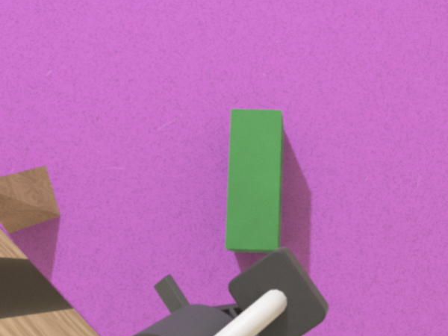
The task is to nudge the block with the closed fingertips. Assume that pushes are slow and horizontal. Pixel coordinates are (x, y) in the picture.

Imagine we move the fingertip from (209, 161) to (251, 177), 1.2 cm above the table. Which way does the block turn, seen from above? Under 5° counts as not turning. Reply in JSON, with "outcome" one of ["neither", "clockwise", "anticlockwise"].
{"outcome": "clockwise"}
